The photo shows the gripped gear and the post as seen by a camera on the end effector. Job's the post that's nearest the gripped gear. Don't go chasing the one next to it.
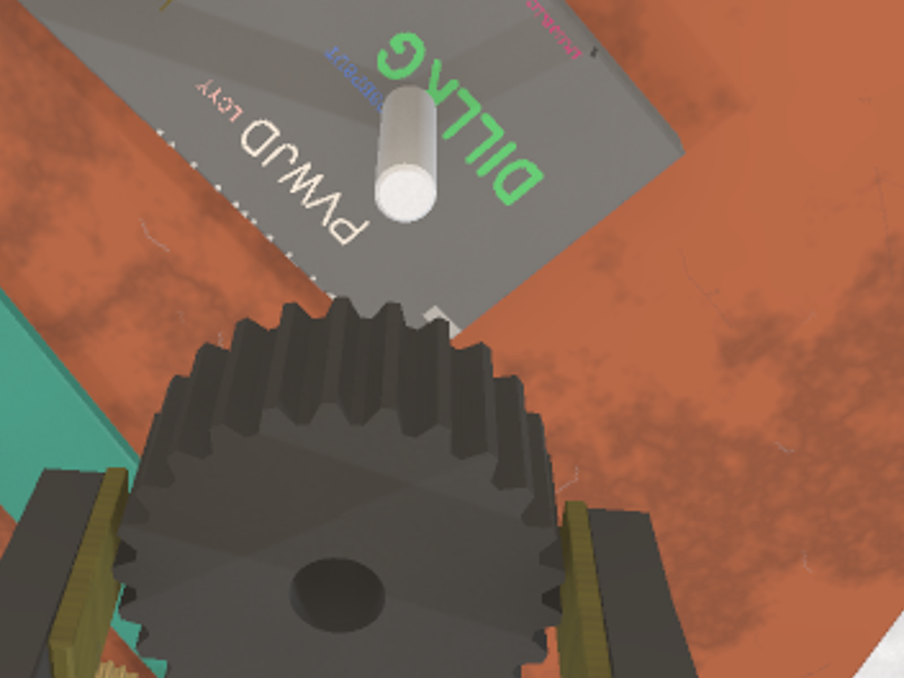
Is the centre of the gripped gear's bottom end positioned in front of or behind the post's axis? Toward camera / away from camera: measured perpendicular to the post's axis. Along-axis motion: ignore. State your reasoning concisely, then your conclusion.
Leading end at (348, 478), post at (405, 195)
Gap along the axis ≈ 73.8 mm
Pushed straight on, it lands at (371, 218)
Its miss has a component of 25.2 px away from the viewer
Scale that way ≈ 5.89 px/mm
Offset = 25.2 / 5.89 = 4.3 mm
So: Behind
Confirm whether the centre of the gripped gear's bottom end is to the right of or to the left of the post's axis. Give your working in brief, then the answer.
Leading end at (348, 478), post at (405, 195)
Gap along the axis ≈ 73.8 mm
Pushed straight on, it lands at (371, 218)
Its miss has a component of 31.6 px to the left
Scale that way ≈ 6.26 px/mm
Offset = 31.6 / 6.26 = 5.0 mm
So: Left
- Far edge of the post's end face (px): (403, 219)
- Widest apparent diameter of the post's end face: 52 px
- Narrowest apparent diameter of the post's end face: 49 px
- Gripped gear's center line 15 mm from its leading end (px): (340, 556)
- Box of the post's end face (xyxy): [379, 170, 431, 219]
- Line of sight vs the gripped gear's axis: 35°
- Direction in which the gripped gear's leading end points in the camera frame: [0.05, -0.59, 0.80]
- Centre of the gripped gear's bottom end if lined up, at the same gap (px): (393, 451)
